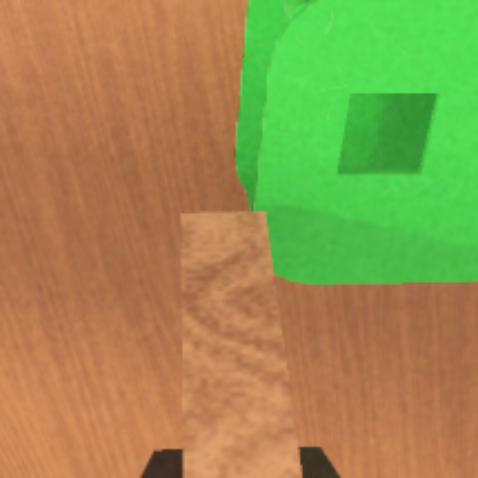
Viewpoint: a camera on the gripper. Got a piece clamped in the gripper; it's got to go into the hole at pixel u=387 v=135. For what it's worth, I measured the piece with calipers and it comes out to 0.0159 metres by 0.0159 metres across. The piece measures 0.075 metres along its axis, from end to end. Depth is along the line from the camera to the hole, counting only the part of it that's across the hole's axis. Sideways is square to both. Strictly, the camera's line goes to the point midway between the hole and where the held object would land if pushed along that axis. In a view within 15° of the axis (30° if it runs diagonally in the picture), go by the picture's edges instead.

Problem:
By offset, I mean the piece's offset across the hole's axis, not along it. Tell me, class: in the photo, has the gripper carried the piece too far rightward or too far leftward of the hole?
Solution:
It has carried it too far leftward.
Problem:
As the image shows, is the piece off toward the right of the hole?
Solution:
No
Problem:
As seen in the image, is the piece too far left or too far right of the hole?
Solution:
Too far left
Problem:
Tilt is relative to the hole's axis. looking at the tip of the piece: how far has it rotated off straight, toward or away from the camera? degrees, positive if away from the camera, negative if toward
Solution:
+2°
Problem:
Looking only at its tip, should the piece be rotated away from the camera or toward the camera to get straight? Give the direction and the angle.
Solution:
Toward the camera, 2°
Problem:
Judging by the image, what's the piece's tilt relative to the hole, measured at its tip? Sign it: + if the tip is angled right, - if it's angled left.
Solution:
4°
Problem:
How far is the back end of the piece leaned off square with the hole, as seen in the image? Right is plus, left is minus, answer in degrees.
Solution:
-4°
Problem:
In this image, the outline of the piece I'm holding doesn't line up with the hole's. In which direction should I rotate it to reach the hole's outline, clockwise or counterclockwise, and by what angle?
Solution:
Clockwise, 4°.
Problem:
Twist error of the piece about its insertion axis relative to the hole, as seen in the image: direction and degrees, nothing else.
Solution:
counterclockwise 4°
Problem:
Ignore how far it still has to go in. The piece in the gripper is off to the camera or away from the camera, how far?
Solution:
Away from the camera, 8.6 mm.
